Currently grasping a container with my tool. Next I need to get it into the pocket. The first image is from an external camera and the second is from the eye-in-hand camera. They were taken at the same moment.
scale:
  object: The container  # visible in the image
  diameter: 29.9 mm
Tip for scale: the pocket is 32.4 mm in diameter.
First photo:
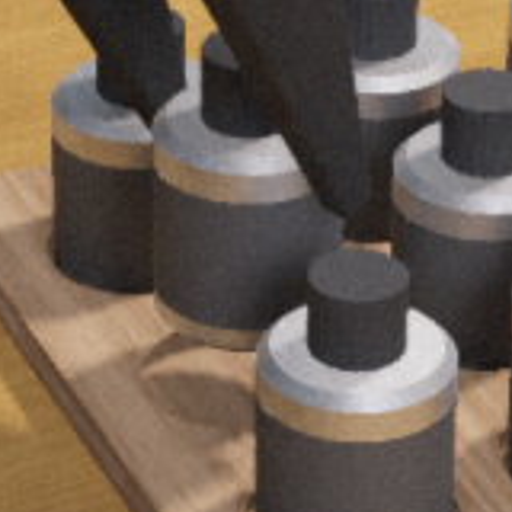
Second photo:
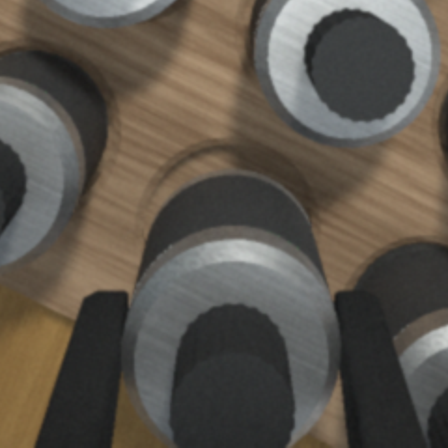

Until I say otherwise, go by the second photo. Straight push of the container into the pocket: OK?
Yes. It's lined up and straight, so guide it straight in.
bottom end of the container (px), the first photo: (247, 307)
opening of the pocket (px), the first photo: (241, 366)
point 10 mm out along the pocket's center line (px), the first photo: (241, 313)
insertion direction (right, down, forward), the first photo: [-0.01, 0.90, 0.45]
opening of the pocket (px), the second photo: (227, 231)
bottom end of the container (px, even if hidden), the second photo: (230, 250)
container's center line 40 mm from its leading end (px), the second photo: (232, 382)
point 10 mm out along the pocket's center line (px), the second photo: (227, 253)
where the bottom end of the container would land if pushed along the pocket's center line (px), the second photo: (230, 227)
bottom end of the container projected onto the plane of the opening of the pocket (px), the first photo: (247, 365)

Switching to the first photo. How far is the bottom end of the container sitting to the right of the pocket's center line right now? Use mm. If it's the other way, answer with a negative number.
+0.9
